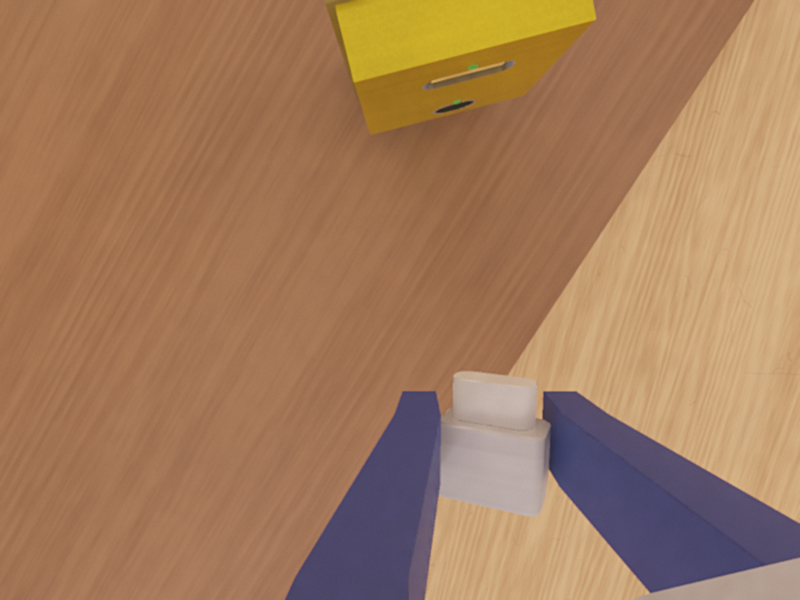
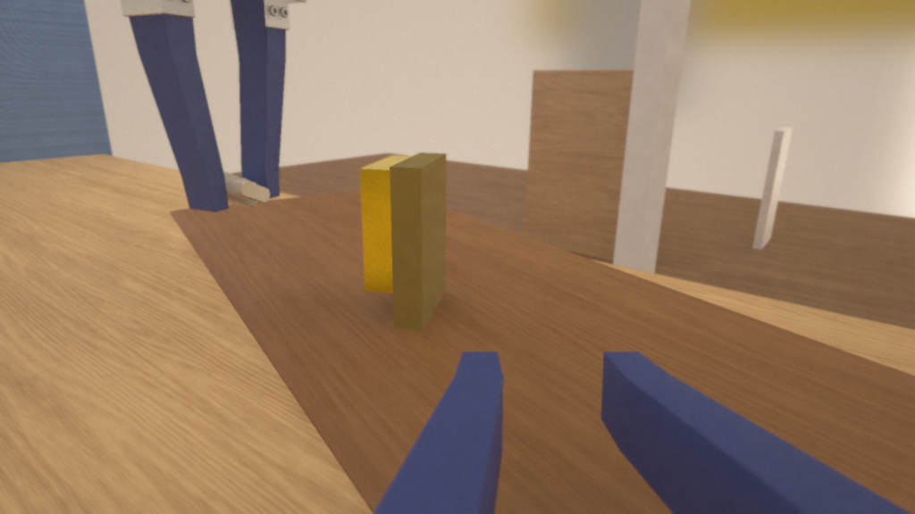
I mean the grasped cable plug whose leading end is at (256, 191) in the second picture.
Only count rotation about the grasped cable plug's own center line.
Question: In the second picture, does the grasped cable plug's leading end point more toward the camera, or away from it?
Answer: toward
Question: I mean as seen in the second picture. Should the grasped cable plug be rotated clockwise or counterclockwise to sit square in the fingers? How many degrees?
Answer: counterclockwise, 24°
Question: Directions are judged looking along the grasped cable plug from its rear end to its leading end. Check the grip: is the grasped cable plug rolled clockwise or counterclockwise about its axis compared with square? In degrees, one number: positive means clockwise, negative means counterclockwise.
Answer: -24
